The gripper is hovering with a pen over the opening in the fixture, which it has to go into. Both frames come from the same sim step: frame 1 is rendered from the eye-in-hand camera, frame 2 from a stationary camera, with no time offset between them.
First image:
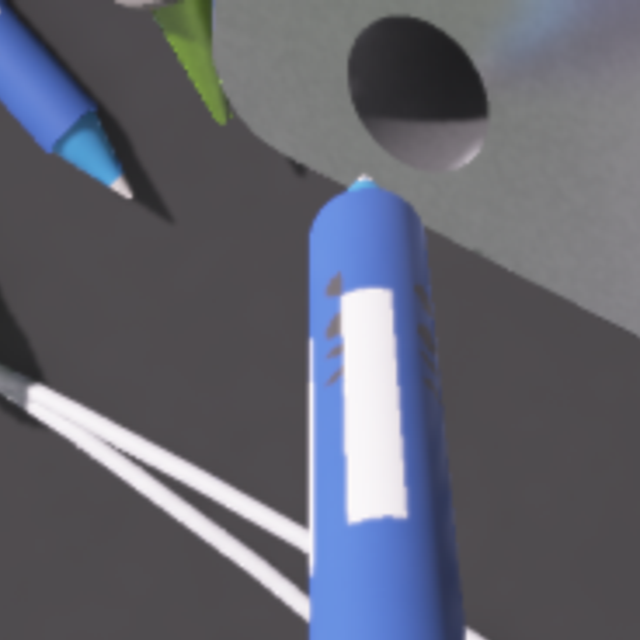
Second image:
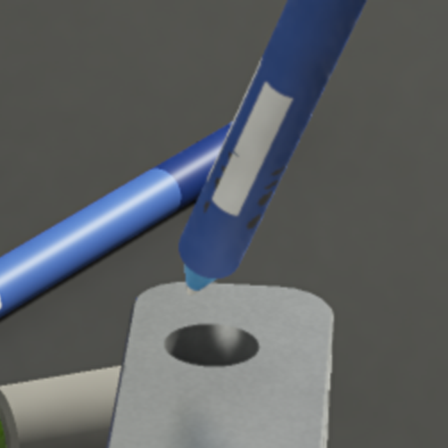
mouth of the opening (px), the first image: [417, 95]
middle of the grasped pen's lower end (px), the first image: [364, 180]
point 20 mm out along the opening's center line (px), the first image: [276, 228]
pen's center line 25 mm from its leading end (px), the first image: [372, 339]
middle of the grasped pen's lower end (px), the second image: [190, 293]
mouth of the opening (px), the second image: [211, 345]
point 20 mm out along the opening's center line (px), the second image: [216, 209]
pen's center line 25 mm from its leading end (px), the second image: [237, 192]
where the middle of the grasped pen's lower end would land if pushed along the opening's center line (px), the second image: [188, 345]
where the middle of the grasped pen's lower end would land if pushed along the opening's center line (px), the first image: [415, 131]
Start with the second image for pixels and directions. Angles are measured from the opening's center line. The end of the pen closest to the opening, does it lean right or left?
It leans left.
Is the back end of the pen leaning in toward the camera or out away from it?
toward
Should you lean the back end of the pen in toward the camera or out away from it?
away
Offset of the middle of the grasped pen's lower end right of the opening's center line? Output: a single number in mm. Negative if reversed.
-3.1
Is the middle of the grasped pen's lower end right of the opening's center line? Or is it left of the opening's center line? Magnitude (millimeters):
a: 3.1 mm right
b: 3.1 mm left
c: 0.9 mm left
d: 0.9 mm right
b
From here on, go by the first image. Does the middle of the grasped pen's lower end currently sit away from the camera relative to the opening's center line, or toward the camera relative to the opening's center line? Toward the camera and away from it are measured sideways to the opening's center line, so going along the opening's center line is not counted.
away
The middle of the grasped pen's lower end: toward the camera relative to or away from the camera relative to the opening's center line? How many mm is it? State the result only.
2.4 mm away
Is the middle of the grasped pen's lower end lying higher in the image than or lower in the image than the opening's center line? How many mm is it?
1.9 mm lower
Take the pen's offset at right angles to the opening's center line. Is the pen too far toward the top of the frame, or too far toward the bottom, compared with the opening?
Too far toward the bottom
